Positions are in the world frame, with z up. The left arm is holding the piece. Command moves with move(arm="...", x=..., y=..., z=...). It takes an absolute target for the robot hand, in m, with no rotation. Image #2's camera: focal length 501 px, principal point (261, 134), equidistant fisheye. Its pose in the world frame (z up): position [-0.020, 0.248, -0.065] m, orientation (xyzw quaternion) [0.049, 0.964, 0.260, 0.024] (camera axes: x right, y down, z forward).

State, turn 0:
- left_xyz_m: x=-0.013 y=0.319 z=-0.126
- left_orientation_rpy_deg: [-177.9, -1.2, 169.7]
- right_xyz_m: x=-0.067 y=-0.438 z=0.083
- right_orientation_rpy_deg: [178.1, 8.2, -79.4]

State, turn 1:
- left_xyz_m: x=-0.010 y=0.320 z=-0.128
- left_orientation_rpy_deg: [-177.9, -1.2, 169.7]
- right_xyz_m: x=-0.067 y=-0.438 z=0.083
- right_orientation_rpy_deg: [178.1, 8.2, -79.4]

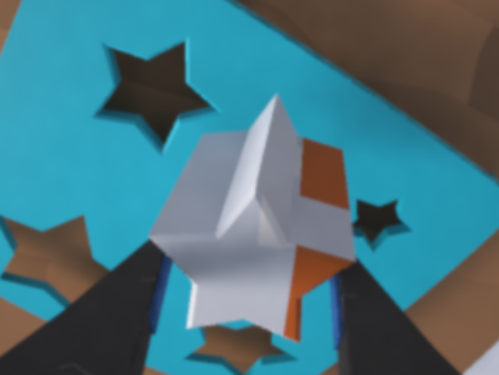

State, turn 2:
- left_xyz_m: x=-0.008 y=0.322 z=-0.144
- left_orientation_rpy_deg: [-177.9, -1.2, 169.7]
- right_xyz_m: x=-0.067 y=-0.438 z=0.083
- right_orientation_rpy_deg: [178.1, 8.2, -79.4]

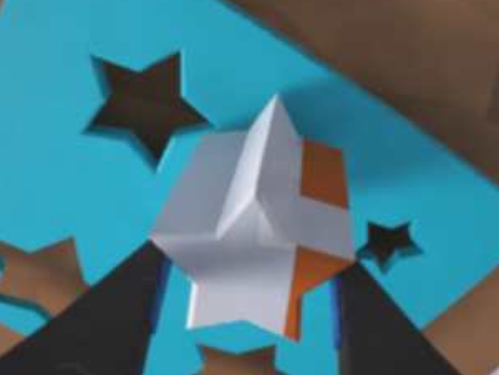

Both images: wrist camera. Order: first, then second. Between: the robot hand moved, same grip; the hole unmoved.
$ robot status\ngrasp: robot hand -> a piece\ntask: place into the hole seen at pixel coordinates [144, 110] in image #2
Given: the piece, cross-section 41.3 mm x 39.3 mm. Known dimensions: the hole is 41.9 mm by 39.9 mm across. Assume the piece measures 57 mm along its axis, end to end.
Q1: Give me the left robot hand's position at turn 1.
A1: x=-0.010 y=0.320 z=-0.128

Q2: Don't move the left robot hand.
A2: move(arm="left", x=-0.008, y=0.322, z=-0.144)

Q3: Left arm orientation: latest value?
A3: [-177.9, -1.2, 169.7]
